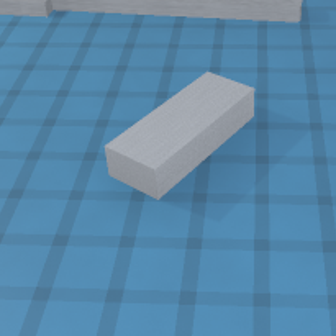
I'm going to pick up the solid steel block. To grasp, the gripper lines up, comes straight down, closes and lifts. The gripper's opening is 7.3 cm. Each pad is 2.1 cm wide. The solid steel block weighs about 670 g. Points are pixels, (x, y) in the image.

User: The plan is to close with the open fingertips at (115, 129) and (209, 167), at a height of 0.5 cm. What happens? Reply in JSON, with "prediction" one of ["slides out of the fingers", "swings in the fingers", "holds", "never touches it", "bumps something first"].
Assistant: {"prediction": "holds"}
